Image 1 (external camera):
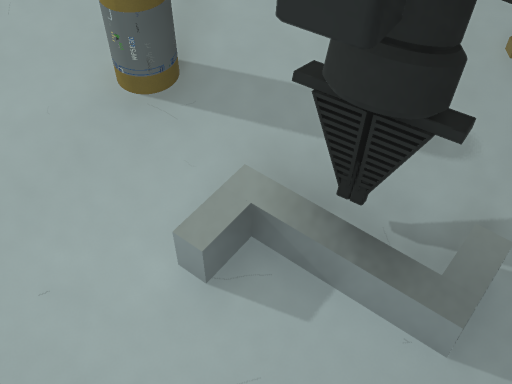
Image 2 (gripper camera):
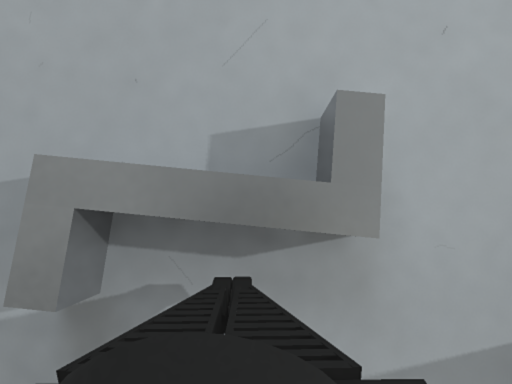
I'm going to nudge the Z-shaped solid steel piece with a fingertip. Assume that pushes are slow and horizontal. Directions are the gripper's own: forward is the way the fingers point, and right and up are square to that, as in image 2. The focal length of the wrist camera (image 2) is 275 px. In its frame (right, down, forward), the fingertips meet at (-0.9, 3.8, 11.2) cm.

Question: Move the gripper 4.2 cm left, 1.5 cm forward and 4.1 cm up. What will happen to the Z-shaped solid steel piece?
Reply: It slides, and turns clockwise by about 10° (seen from above).

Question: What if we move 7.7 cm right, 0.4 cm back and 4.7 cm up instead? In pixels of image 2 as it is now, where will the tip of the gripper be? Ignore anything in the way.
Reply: (445, 169)

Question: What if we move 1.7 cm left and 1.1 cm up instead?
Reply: (190, 259)
